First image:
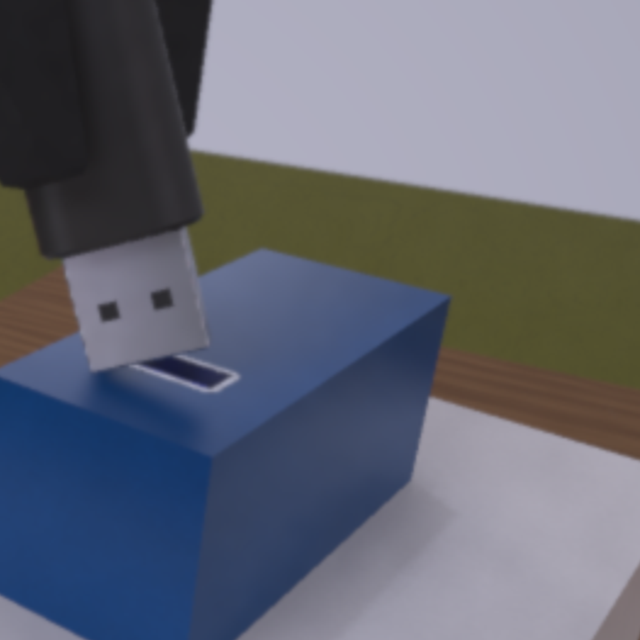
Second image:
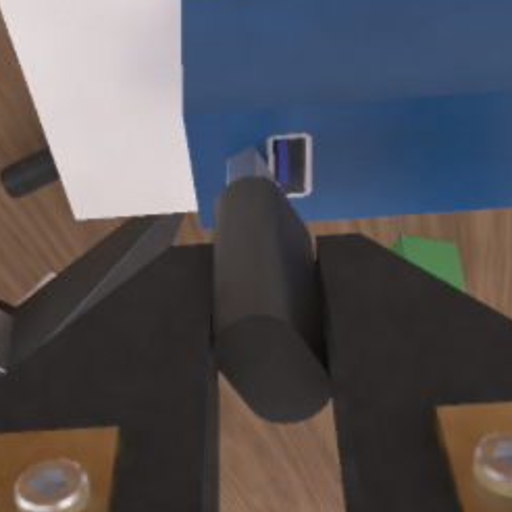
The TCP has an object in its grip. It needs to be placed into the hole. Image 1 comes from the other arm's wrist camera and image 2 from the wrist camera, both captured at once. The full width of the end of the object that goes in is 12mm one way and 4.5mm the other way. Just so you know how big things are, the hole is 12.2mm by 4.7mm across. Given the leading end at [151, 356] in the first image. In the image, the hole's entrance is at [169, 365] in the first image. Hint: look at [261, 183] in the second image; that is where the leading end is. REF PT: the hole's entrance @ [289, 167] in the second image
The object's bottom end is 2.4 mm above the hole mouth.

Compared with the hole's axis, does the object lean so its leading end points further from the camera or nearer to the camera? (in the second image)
Further
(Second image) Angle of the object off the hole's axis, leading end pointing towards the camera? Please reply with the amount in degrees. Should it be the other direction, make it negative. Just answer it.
-22.5
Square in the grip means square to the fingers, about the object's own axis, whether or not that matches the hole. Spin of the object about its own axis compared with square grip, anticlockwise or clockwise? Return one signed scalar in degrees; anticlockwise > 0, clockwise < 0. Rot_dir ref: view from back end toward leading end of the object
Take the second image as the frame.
27.2
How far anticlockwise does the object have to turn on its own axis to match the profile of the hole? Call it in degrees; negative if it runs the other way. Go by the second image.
-27.2
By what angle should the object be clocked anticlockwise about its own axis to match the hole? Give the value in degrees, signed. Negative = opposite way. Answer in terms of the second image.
-27.2
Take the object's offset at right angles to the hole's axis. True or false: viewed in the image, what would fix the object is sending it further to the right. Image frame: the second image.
True
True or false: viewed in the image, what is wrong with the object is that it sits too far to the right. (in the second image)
False
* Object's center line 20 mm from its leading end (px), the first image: [102, 159]
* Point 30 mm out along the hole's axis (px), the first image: [202, 67]
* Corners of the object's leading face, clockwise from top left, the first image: [97, 364], [213, 339], [210, 348], [90, 374]
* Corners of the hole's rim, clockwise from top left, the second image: [272, 139], [306, 136], [305, 192], [274, 194]
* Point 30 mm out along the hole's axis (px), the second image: [305, 343]
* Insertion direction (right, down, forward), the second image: [-0.04, -0.88, 0.48]
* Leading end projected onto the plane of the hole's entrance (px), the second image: [260, 171]
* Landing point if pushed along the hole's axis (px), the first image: [149, 379]
